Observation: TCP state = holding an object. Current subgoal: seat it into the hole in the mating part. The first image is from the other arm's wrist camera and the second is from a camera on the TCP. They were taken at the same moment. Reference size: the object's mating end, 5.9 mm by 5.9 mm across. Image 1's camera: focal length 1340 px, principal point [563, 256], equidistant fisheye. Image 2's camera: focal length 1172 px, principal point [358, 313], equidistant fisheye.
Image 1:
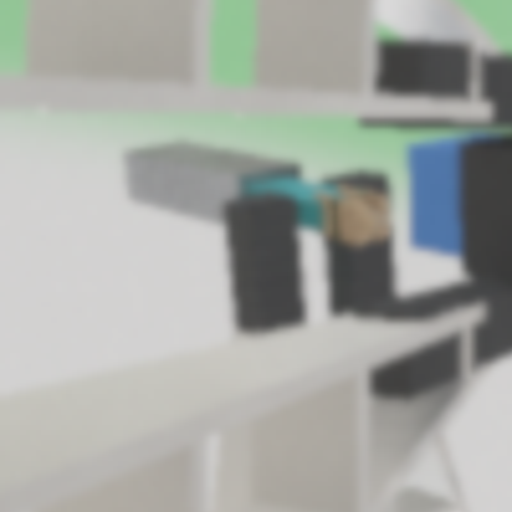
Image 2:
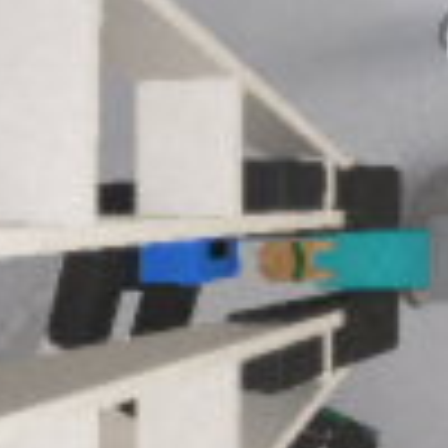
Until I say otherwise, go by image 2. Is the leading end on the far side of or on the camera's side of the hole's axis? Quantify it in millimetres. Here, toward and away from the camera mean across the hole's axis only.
5 mm to the camera's side
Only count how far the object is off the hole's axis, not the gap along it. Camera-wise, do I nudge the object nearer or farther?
farther
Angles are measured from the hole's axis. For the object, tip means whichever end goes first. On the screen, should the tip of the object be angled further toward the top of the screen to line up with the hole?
Yes
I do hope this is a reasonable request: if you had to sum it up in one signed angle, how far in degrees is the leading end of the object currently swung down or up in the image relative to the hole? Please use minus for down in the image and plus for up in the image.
-3°
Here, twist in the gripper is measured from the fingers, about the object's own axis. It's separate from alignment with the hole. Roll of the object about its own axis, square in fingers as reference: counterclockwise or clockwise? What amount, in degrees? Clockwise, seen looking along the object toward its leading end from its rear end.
Hard to tell from this view: somewhere between 14° clockwise and 15° counterclockwise. I'd look again from closer, or from another side.
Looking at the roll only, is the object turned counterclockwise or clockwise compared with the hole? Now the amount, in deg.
Can't tell exactly from this view: probably between 11° clockwise and 18° counterclockwise. I'd look again from closer, or from another side.
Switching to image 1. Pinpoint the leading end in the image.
[382, 222]
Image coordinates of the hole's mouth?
[447, 189]
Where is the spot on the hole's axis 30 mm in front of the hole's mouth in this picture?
[310, 167]
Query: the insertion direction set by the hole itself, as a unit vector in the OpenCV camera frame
[0.75, 0.14, -0.64]
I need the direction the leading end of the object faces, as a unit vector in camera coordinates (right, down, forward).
[0.71, 0.16, -0.68]
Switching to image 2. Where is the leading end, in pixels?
[261, 261]
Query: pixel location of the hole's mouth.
[219, 236]
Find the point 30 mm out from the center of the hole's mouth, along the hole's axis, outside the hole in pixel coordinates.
[395, 241]
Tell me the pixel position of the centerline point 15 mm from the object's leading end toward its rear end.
[352, 259]
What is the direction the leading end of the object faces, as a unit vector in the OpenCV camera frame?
[-0.94, 0.00, 0.35]
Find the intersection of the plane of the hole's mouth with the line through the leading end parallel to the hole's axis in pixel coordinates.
[203, 259]
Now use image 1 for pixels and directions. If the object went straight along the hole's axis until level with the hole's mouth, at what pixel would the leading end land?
[431, 231]
